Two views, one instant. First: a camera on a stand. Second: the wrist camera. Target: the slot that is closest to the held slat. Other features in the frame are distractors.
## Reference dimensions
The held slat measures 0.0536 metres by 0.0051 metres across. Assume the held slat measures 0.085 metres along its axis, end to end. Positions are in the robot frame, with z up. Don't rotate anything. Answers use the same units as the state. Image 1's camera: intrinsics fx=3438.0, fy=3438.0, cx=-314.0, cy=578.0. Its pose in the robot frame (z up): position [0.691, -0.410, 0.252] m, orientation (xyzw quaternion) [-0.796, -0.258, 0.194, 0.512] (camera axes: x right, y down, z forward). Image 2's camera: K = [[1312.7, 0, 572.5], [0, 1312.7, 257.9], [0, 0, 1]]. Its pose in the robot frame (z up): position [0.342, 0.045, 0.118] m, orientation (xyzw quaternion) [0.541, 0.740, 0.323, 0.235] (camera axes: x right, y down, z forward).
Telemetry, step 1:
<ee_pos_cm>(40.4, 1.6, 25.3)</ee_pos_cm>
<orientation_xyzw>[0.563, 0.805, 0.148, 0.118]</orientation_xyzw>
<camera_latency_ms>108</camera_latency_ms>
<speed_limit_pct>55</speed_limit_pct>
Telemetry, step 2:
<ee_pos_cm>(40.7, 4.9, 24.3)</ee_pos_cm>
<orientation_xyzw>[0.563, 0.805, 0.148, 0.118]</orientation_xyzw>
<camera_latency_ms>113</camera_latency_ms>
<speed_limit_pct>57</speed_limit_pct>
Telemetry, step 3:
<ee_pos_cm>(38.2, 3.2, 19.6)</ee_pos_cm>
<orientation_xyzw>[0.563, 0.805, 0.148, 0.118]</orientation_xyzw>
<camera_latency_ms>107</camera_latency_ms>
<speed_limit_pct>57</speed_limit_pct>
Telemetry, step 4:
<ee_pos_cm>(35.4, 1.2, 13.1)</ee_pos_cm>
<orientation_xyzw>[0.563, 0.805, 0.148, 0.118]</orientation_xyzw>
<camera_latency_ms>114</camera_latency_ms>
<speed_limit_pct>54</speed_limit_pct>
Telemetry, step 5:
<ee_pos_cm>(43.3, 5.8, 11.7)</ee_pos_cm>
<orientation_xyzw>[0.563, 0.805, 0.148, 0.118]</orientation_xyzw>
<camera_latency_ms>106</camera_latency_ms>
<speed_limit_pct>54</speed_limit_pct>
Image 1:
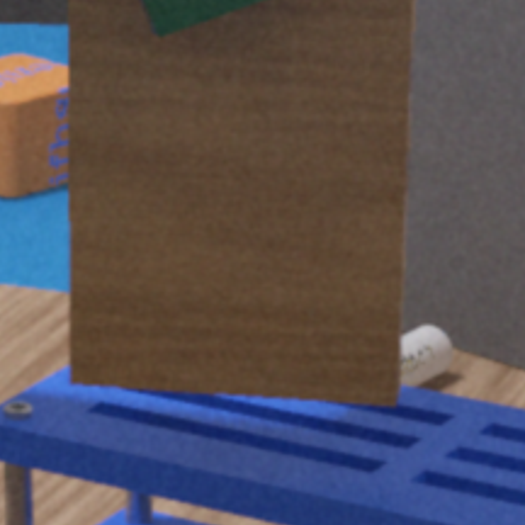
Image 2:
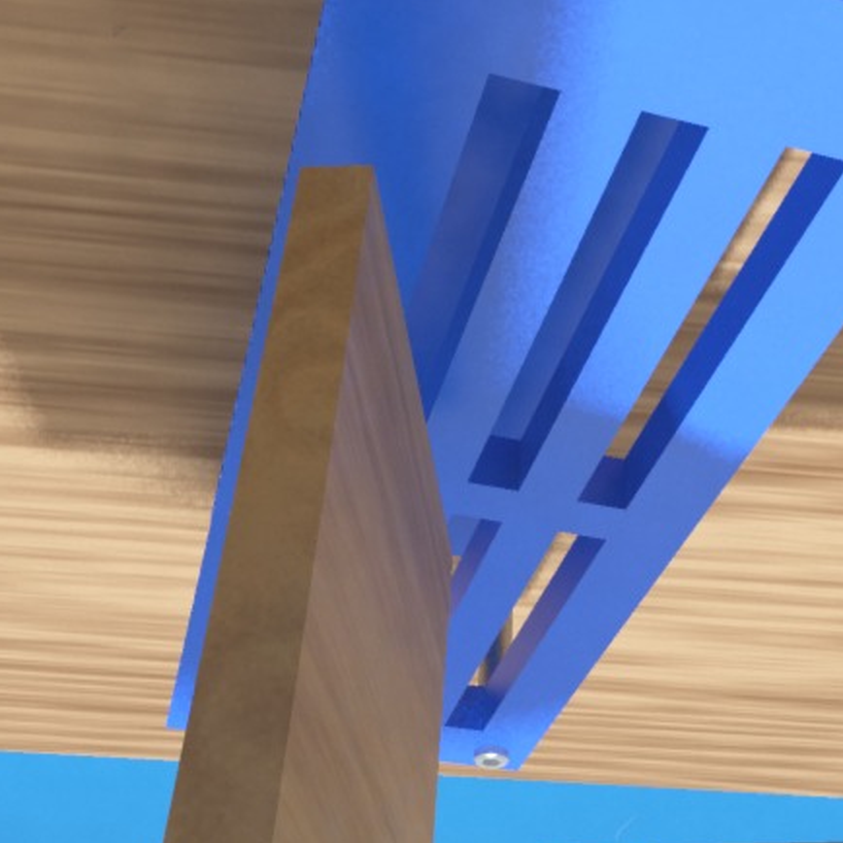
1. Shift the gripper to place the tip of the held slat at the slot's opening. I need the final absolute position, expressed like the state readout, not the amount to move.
(43.1, 6.1, 10.8)
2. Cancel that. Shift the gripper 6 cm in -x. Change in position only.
(-6.0, 0.0, 0.0)
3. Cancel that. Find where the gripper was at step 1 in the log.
(40.4, 1.6, 25.3)
